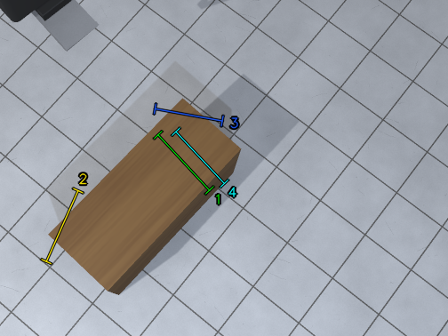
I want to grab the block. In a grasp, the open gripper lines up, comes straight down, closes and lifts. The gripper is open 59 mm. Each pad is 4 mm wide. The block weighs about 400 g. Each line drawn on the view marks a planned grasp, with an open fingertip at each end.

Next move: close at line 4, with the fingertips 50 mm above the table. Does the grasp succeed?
No
